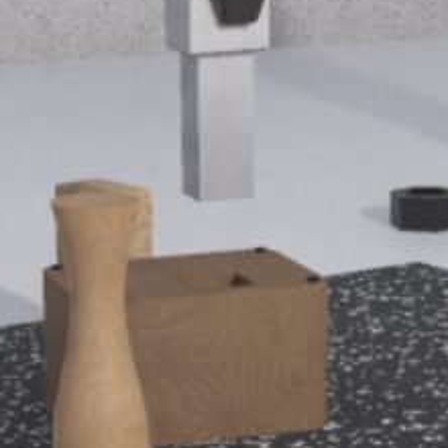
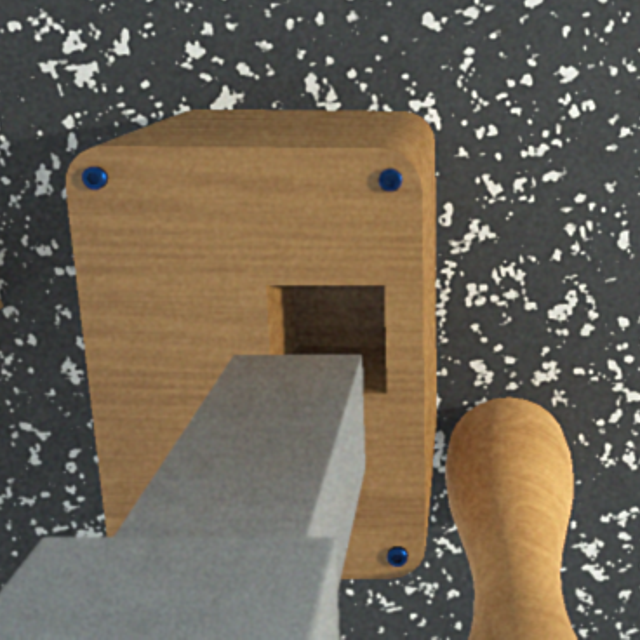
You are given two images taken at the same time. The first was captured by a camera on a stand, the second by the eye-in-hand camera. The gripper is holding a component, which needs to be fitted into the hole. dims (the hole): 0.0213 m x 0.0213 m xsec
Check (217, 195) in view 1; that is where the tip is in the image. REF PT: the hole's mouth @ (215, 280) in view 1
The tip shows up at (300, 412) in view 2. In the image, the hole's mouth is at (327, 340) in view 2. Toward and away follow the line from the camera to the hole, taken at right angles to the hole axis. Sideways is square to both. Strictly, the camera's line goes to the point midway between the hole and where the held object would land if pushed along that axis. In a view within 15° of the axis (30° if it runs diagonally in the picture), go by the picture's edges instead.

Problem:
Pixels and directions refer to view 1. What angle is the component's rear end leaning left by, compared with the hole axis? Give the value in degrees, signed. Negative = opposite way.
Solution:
0
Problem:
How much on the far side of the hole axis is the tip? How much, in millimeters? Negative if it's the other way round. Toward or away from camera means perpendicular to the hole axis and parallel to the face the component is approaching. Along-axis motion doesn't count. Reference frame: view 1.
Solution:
-0.6
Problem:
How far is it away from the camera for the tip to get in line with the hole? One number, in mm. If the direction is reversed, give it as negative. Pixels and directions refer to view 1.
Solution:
0.6
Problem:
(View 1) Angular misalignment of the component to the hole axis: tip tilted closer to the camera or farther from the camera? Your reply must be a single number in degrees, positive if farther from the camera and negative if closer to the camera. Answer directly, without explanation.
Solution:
0
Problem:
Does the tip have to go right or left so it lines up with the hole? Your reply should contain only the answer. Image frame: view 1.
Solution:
Left
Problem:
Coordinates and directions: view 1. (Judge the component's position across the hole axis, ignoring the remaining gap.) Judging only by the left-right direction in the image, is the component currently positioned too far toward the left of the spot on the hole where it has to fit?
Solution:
No
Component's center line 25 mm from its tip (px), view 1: (217, 119)
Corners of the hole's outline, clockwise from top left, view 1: (175, 277), (235, 271), (256, 284), (195, 290)
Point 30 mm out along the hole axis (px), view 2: (293, 419)
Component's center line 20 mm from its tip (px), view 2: (270, 487)
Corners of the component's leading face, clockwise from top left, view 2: (234, 354), (361, 354), (365, 468), (242, 467)
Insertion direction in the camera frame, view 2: [-0.01, -0.25, 0.97]
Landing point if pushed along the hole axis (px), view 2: (332, 337)
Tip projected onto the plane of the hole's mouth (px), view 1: (218, 281)
